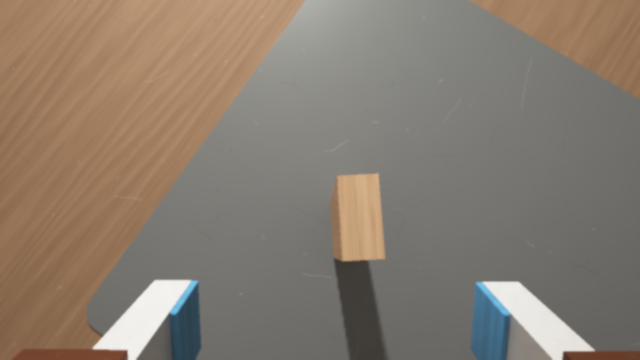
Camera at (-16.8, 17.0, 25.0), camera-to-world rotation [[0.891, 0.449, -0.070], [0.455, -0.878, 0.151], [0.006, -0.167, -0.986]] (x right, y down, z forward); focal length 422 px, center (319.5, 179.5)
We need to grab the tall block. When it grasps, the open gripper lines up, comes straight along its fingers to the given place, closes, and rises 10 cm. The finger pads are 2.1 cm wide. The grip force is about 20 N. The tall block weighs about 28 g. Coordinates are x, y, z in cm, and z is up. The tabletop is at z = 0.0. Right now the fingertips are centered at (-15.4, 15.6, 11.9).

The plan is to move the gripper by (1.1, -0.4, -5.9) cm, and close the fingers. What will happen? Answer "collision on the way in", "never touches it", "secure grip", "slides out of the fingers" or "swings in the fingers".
never touches it

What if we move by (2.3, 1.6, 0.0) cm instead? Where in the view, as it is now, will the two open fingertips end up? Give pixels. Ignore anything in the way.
(293, 299) and (563, 300)

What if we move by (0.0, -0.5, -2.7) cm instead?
(214, 315) and (439, 316)
